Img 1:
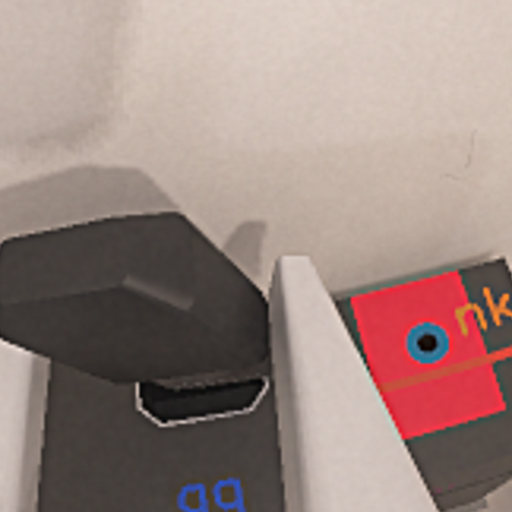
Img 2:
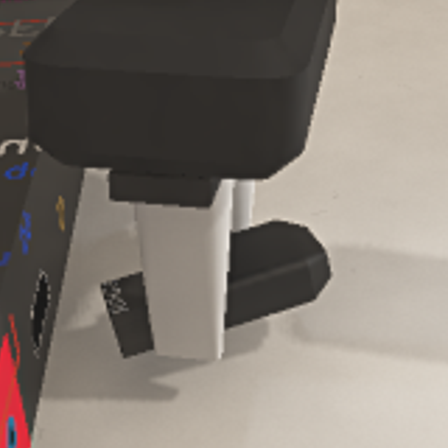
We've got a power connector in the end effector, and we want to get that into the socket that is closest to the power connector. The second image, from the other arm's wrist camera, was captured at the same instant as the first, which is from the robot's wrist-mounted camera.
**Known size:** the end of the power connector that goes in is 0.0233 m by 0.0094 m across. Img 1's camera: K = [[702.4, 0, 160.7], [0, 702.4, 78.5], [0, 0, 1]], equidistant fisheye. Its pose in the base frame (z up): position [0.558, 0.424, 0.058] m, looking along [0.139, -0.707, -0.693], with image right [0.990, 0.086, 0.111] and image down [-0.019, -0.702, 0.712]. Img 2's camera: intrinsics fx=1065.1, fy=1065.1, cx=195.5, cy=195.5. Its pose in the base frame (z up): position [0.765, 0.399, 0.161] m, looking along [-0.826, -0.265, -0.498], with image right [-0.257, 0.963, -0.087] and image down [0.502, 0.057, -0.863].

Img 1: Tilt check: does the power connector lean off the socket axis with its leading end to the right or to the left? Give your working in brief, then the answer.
Leading end at [220, 356]
50 mm back along its center line: [63, 265]
If it were straight, that would be at [173, 192]
The difference has a component of 127.6 px to the left
At about 9.55 px/mm, that's 127.6 / 9.55 = 13.4 mm
Its back end leans asin(13.4 / 50) = 16° that way, so its leading end points to the right
Answer: Right
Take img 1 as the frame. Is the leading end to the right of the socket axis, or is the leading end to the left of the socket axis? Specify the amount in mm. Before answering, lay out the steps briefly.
Leading end at [220, 356], socket at [202, 392]
Gap along the axis ≈ 16.9 mm
Pushed straight in, it lands at [228, 387]
Its miss has a component of 26.8 px to the right
Scale that way ≈ 5.4 px/mm
Offset = 26.8 / 5.4 = 5.0 mm
Answer: Right, 5.0 mm
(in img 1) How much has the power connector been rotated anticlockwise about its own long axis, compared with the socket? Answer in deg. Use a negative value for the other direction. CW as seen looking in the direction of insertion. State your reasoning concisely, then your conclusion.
Across its leading end, its midline runs from [217, 330] to [222, 384]
Matched to the socket, that would run from [215, 330] to [225, 383]
So it's rolled about 6° clockwise
Answer: -6
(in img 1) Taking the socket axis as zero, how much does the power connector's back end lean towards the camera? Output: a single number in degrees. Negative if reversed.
4
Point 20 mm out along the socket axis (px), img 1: [187, 357]
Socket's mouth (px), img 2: [40, 308]
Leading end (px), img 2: [110, 317]
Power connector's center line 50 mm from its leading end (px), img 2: [313, 252]
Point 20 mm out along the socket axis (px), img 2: [124, 302]
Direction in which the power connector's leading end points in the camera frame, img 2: [-0.95, 0.29, -0.12]
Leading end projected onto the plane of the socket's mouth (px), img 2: [37, 321]
